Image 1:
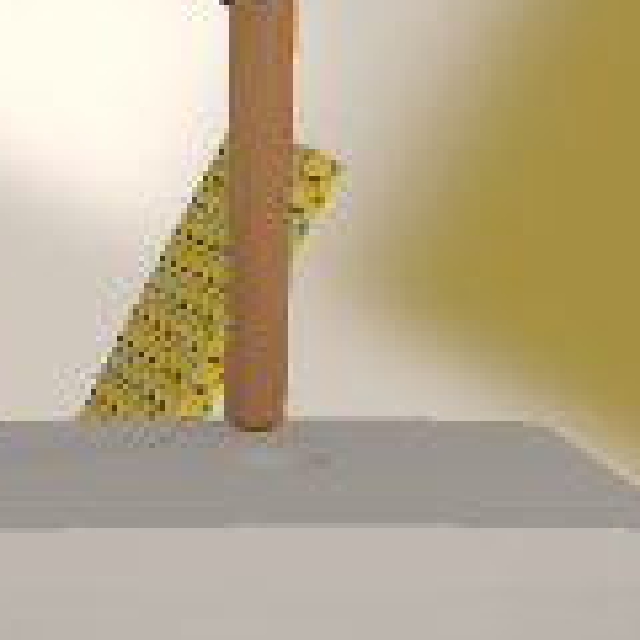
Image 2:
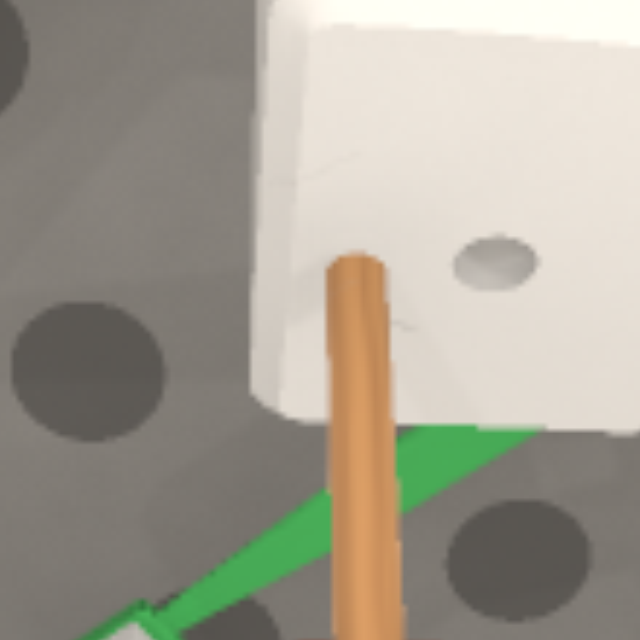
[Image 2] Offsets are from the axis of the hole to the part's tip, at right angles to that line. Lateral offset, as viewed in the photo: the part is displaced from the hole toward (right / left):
Left

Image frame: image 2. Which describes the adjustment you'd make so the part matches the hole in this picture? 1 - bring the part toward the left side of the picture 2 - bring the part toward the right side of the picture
2
